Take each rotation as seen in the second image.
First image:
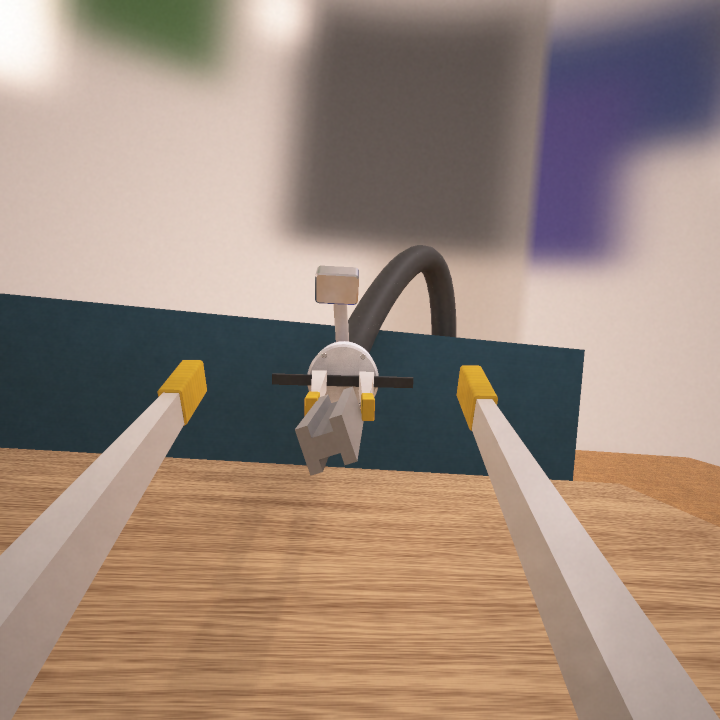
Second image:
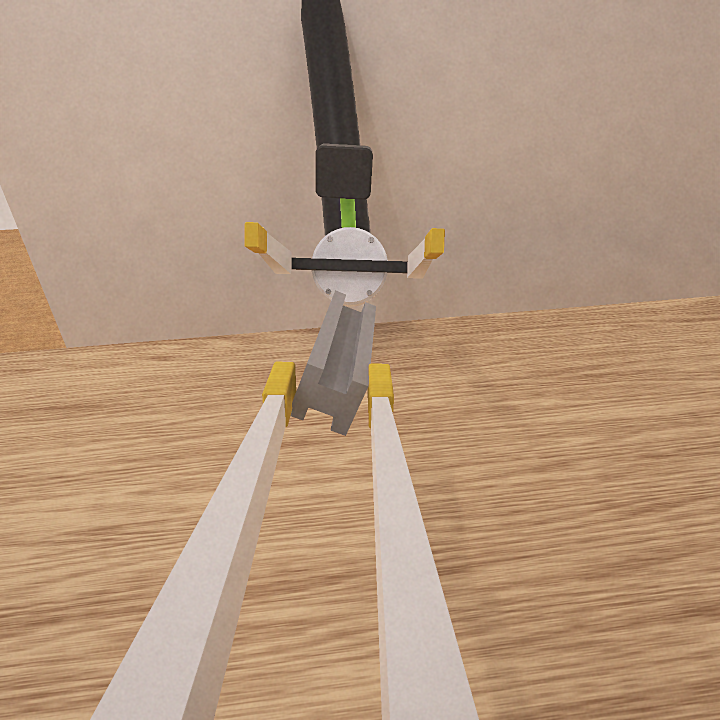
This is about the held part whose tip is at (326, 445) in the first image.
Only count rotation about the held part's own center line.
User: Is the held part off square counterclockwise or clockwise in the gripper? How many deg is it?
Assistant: clockwise, 20°
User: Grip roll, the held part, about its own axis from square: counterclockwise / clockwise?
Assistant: clockwise
